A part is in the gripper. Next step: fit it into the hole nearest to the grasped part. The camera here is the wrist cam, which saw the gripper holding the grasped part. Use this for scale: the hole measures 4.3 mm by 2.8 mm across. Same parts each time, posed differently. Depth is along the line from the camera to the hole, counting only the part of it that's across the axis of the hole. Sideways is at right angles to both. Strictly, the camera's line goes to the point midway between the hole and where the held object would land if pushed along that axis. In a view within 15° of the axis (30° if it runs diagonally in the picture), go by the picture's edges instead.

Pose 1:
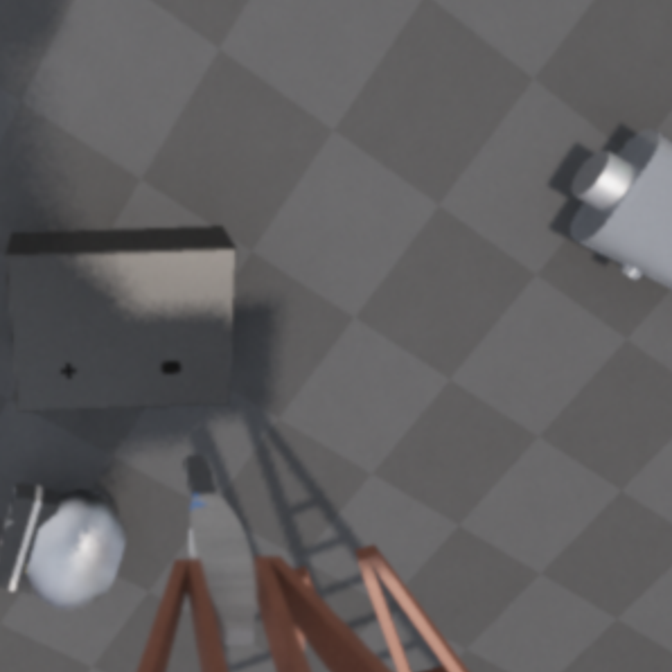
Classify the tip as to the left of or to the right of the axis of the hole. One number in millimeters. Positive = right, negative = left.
0
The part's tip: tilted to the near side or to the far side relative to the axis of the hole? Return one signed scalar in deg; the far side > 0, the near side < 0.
0
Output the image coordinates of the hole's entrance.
(171, 367)
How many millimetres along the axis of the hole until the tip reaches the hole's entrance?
45 mm

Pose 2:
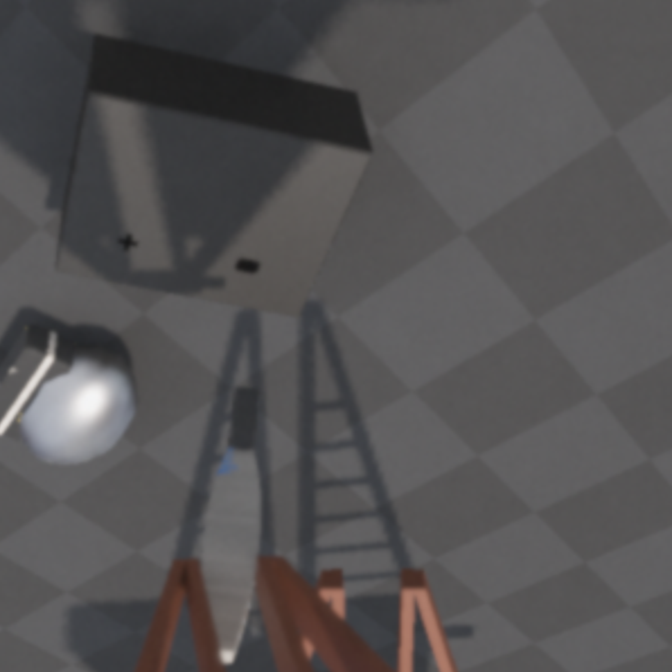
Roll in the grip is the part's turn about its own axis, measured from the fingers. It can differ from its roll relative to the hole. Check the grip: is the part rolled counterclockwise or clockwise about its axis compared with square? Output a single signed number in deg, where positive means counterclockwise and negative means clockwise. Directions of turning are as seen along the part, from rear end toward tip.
1
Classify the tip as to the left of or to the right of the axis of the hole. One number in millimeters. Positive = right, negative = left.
-2
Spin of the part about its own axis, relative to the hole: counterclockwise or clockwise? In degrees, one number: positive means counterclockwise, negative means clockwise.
13
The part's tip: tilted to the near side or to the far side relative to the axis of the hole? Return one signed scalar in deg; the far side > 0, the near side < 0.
2
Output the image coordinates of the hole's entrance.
(247, 266)
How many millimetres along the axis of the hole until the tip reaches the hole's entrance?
29 mm

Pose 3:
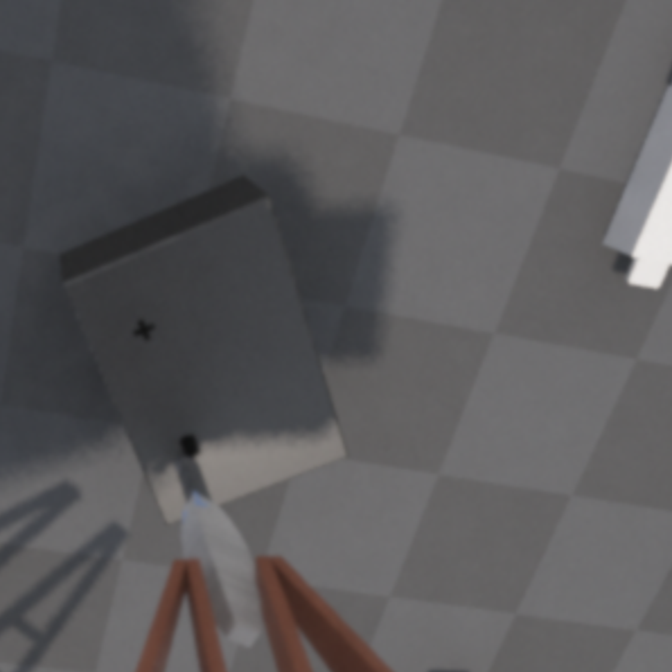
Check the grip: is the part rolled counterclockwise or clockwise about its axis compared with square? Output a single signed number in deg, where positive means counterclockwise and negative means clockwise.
-29
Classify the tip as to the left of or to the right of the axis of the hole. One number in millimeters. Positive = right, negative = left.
-1
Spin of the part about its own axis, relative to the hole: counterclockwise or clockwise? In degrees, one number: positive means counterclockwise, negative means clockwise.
40
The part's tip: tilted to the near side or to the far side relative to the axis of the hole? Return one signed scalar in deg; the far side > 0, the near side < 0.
0
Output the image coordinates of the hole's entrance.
(189, 446)
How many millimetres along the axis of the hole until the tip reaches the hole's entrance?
0 mm

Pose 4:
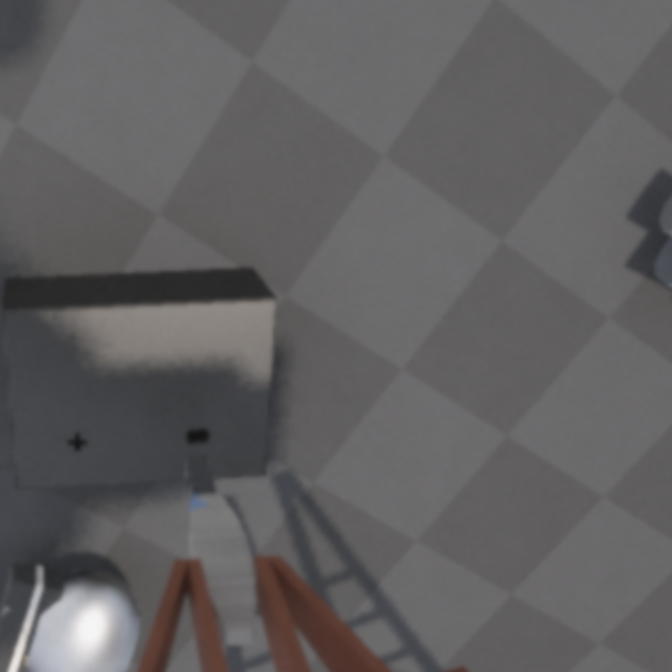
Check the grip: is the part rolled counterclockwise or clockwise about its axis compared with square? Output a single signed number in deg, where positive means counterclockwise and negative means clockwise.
2
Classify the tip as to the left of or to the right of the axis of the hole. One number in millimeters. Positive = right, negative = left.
-2
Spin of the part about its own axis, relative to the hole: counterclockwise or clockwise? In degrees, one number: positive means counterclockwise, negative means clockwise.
2
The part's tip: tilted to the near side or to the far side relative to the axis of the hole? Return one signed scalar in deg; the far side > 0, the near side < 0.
1
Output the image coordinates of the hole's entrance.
(197, 436)
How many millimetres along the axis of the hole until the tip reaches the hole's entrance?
11 mm

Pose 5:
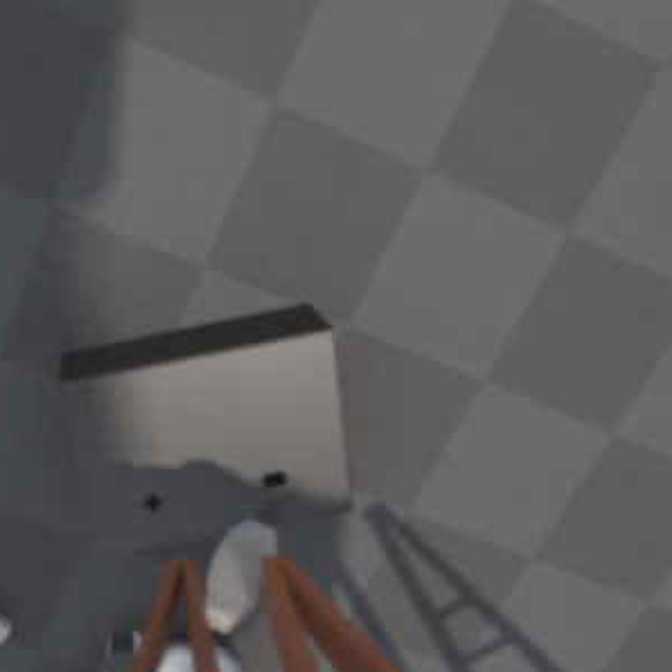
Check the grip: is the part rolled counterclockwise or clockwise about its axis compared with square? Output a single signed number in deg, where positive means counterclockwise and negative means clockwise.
-19
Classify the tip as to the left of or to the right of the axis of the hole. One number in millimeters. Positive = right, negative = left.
-2
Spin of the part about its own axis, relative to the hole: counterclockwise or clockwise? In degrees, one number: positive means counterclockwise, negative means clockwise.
-27
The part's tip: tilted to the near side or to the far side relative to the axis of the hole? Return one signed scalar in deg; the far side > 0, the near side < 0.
14
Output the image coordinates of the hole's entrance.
(274, 479)
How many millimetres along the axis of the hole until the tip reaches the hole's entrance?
6 mm

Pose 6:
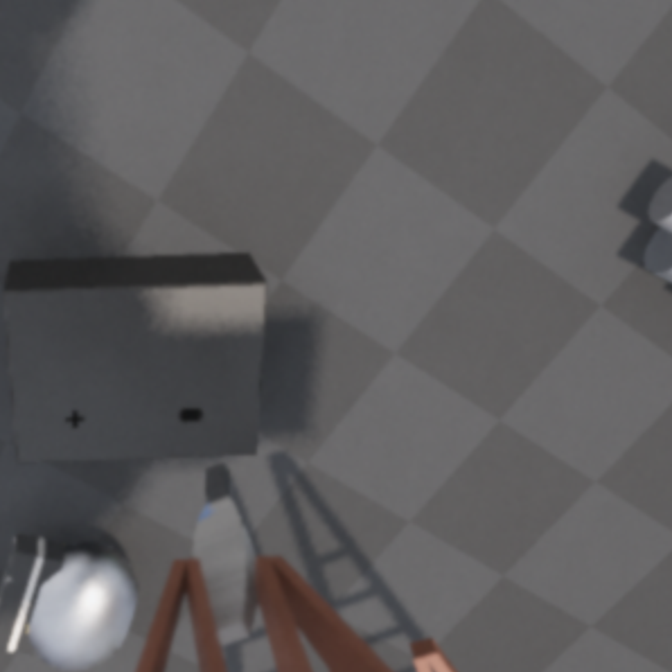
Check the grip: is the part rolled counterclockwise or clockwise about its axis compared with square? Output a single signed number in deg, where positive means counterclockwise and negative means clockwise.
23
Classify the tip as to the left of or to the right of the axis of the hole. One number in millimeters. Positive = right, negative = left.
2
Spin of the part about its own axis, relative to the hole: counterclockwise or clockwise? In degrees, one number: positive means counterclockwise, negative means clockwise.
24
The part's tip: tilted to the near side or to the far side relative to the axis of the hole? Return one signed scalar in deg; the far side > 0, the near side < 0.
5
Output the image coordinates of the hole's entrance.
(190, 415)
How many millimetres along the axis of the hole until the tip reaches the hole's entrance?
20 mm

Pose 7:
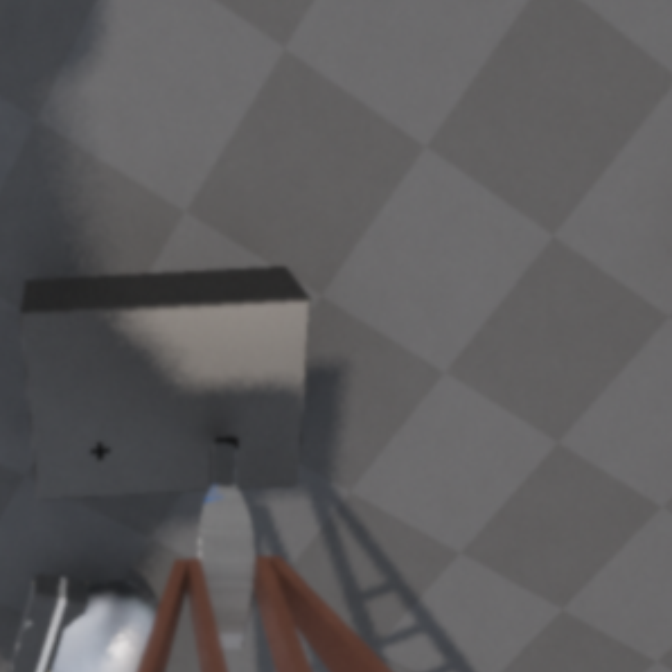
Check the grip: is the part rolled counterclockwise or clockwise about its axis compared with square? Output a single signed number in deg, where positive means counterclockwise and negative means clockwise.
0
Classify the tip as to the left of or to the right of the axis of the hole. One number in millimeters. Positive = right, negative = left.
-1
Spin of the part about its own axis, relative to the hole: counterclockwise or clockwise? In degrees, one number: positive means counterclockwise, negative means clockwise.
-1
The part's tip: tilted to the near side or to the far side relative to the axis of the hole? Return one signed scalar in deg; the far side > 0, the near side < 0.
-1
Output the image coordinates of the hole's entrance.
(226, 444)
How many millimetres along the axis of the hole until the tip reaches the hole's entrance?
3 mm

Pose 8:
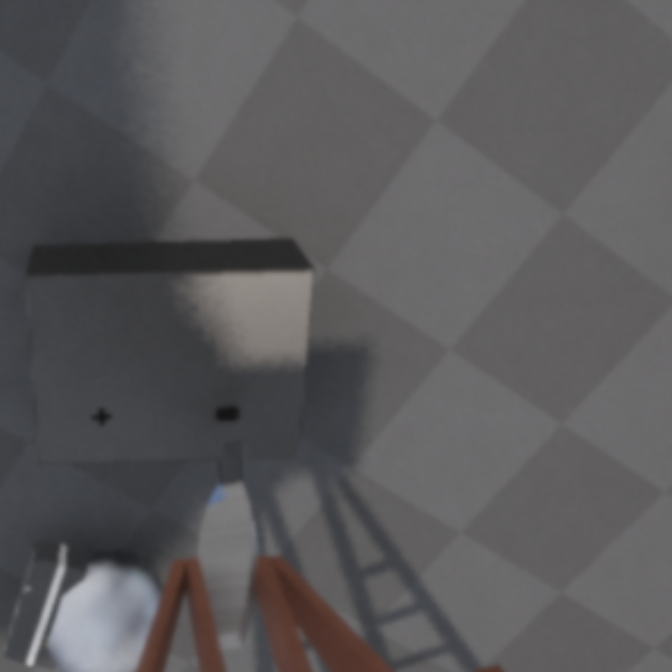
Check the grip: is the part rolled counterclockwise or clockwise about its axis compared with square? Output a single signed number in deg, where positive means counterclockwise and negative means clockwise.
14
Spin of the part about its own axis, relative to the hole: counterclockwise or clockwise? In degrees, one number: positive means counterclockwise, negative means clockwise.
13
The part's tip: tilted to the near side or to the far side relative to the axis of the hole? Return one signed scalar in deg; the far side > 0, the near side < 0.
-1
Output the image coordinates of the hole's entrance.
(227, 414)
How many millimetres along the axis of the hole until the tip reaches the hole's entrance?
7 mm
